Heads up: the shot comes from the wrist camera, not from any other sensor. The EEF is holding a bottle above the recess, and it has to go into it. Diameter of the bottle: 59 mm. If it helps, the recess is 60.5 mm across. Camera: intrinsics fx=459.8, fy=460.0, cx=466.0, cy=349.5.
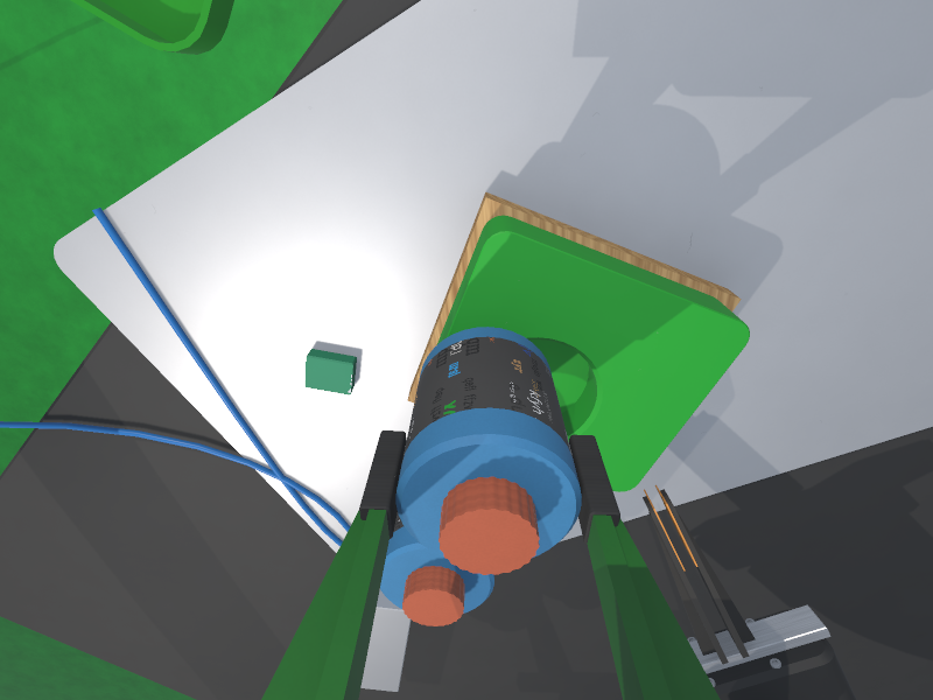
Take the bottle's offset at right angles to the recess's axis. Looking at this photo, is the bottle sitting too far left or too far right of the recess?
It's sitting too far left.
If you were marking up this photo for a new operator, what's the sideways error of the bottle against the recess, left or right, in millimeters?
Left, 20 mm
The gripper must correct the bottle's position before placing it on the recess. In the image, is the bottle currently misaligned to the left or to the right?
To the left
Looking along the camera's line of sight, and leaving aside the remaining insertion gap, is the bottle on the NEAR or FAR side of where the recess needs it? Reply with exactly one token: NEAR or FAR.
NEAR
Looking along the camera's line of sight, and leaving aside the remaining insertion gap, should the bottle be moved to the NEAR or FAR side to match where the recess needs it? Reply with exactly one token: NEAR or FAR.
FAR
